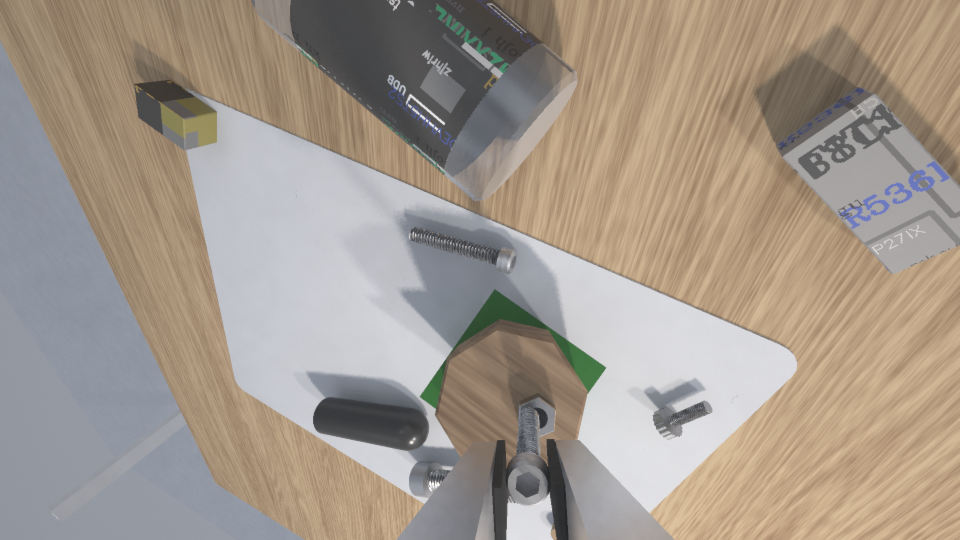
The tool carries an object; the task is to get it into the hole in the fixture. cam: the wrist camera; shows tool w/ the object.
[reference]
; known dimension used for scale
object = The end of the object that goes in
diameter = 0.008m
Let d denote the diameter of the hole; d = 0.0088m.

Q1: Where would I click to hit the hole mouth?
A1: (537, 418)
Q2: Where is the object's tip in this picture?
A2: (529, 416)
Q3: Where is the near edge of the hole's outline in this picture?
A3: (535, 407)
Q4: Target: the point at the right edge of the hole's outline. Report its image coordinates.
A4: (547, 417)
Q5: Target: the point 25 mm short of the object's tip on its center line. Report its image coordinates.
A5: (528, 440)
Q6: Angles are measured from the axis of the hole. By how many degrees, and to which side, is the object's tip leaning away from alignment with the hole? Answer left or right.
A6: 2 degrees, right
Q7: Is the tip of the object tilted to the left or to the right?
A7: The tip is tilted to the right.
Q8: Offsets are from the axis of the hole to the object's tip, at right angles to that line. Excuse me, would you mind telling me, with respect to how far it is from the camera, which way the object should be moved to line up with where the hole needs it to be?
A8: Farther from the camera
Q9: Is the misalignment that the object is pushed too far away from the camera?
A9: No
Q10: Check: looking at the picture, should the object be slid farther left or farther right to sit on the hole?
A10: Farther right
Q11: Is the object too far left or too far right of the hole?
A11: left
